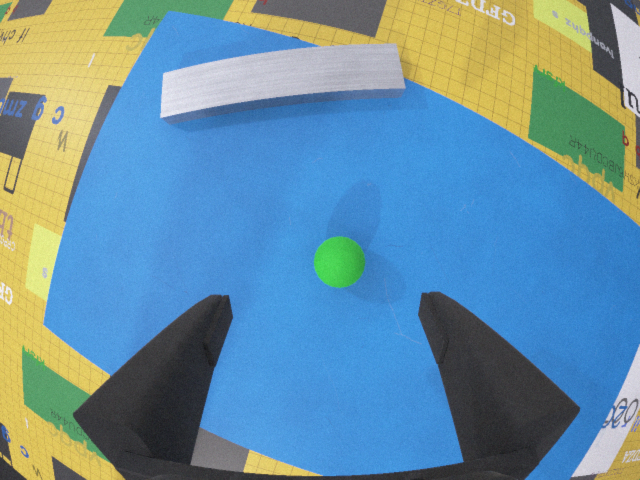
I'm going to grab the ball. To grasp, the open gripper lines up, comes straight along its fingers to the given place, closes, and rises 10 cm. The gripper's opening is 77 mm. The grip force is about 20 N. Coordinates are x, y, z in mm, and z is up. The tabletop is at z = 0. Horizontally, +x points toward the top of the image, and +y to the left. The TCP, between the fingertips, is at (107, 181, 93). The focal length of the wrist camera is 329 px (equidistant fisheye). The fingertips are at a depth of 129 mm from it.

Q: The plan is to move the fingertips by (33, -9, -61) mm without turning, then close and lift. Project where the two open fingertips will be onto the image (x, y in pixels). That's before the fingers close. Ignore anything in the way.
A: (275, 231) and (406, 229)

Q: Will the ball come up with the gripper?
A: No

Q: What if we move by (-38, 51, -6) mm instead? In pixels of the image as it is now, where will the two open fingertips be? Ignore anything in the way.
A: (142, 373) and (297, 385)

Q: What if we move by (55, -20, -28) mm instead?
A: (288, 184) and (441, 183)

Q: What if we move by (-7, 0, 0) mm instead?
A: (232, 321) and (418, 319)

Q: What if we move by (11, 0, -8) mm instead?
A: (235, 277) and (415, 275)

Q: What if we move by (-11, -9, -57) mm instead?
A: (274, 306) and (406, 303)

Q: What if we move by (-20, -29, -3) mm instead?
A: (303, 352) and (476, 342)

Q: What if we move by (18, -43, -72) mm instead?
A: (332, 256) and (450, 254)

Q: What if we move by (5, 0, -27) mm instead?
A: (246, 286) and (404, 284)
